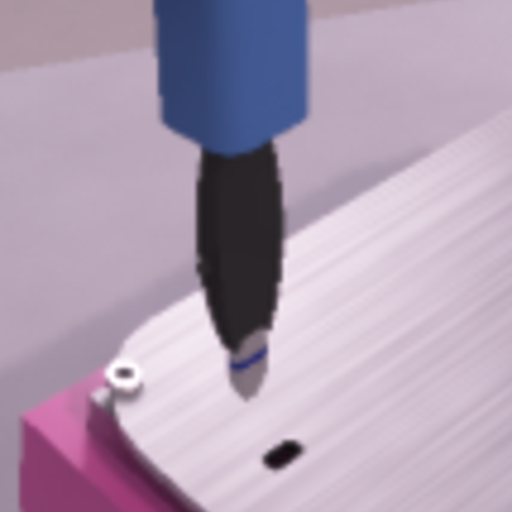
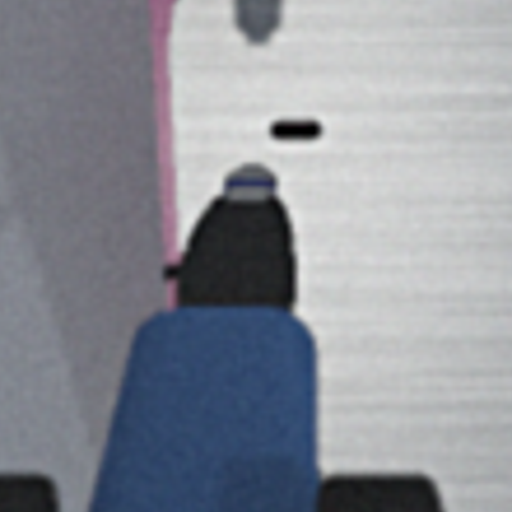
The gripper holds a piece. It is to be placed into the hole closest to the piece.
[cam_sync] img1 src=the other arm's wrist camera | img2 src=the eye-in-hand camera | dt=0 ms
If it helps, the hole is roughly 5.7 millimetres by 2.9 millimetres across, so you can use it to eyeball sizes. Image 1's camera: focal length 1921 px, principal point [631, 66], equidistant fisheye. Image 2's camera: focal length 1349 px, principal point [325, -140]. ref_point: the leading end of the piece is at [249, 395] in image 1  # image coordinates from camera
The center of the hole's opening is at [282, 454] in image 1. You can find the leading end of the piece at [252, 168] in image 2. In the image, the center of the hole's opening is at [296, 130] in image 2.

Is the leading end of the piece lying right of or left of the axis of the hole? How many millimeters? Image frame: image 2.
Left, 4 mm
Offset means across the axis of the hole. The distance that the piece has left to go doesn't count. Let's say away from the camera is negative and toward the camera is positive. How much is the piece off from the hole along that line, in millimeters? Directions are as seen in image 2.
+3 mm
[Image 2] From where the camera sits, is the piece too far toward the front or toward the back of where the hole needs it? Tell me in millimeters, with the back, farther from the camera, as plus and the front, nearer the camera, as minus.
-3 mm
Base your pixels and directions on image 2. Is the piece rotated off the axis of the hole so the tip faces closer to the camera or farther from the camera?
Farther
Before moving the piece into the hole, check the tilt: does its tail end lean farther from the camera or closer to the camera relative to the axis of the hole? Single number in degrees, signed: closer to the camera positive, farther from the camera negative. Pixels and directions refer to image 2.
+13
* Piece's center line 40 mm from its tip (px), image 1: [233, 84]
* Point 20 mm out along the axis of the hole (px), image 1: [307, 337]
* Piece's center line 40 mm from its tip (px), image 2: [221, 417]
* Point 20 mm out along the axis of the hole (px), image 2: [294, 260]
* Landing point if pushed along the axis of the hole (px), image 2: [256, 105]
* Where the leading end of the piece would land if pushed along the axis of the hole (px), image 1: [239, 455]
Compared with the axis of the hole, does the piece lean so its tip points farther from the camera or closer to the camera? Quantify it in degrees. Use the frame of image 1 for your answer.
Closer, 7°
